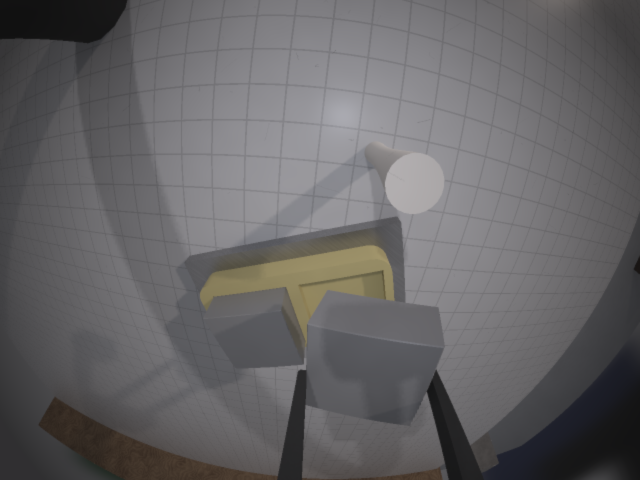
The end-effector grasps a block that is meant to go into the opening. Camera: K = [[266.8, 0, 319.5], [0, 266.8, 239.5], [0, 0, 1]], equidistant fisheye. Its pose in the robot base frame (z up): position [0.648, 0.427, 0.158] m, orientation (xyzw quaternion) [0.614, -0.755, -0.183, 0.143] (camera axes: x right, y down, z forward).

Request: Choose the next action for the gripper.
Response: Swing the block's back end 15 degrees right and 13 degrees away from the camera, pivoting on its leading end. Twist it 13 degrees counterclockwise, as seen from its back end. Shift the block 12.8 mm left and 14.3 mm away from the camera. Then slide it straight in.
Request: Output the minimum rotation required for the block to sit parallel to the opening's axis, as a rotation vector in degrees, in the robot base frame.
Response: [14, -12, 0]
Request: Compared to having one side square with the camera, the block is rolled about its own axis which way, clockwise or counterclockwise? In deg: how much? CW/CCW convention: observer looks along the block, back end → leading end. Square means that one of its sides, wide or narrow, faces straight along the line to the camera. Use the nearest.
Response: 0 degrees
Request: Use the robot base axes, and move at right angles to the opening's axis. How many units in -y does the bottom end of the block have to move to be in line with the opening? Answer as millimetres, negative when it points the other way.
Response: -13.0
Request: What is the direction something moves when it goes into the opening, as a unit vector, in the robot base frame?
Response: [0.00, 0.00, -1.00]
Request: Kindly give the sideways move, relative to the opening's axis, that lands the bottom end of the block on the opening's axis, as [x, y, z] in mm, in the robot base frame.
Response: [-14.1, 13.0, 0.0]
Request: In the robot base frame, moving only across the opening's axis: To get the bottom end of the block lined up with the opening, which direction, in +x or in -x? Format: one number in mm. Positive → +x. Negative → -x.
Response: -14.1
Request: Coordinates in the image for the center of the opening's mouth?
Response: x=346, y=309
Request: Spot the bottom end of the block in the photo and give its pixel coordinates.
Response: x=374, y=342
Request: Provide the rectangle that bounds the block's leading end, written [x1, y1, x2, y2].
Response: [322, 289, 438, 384]
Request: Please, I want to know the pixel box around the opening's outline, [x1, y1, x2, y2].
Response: [297, 270, 388, 340]
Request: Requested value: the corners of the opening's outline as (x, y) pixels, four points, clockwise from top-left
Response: x=297, y=284, x=383, y=270, x=388, y=329, x=316, y=340
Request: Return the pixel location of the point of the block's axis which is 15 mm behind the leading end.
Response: x=370, y=362
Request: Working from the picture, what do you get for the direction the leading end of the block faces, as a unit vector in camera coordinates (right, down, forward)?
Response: [0.30, -0.29, 0.91]
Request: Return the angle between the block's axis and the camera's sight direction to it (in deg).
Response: 39
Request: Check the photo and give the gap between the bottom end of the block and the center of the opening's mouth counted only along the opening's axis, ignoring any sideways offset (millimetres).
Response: 43.7
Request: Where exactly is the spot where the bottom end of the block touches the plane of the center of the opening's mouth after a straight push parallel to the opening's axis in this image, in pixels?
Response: x=364, y=289
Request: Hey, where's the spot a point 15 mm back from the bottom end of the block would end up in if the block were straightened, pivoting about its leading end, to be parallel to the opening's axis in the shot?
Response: x=379, y=366
